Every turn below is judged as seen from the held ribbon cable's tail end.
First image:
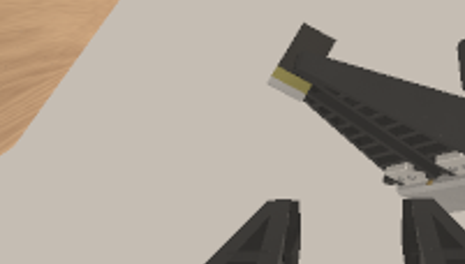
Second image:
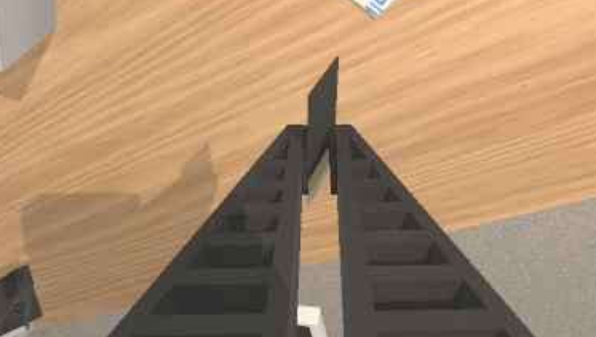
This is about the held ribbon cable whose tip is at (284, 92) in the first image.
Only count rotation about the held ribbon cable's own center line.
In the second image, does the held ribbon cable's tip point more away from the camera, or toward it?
away
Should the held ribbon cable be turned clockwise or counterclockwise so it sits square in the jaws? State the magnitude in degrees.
counterclockwise, 25 degrees
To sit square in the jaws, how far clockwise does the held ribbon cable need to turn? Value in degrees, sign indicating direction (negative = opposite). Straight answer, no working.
-25
